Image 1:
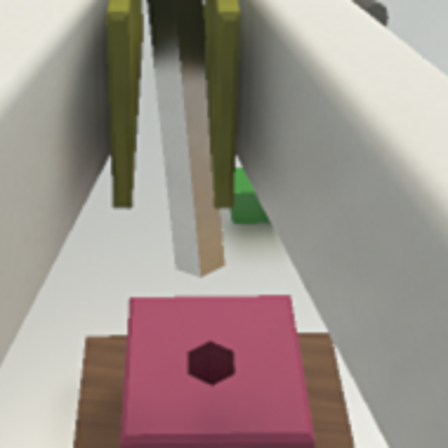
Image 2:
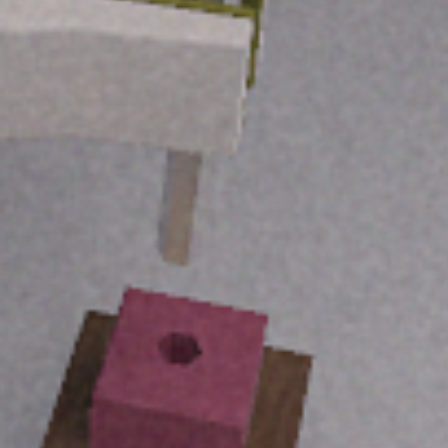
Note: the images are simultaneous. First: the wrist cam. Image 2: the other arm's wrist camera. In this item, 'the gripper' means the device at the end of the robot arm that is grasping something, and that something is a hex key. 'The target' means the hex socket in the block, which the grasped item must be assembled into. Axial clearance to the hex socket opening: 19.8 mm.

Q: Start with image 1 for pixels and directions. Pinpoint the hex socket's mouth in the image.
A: [211, 362]
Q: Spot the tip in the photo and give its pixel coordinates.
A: [200, 259]
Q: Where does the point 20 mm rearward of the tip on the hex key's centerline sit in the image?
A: [187, 128]
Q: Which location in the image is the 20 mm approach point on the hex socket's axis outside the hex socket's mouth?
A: [210, 249]
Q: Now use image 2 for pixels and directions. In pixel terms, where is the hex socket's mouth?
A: [179, 348]
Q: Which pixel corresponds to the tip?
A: [178, 253]
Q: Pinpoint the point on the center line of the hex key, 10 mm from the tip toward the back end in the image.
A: [185, 203]
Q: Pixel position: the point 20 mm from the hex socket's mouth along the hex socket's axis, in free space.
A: [187, 260]
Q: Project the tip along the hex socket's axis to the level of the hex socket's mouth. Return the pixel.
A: [170, 340]
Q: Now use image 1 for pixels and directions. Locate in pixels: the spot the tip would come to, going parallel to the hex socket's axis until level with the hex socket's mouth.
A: [201, 373]
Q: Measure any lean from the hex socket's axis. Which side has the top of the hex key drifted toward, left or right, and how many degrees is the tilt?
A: Left, 4.0°
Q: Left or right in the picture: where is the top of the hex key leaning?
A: Left
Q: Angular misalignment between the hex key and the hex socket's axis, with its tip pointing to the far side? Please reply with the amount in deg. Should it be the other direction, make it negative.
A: -1.1
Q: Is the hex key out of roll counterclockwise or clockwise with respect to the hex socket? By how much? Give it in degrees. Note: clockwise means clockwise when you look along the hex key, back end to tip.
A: 0.0°
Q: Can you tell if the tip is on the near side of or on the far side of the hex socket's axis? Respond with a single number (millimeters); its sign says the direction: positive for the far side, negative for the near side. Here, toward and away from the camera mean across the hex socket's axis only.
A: -1.7
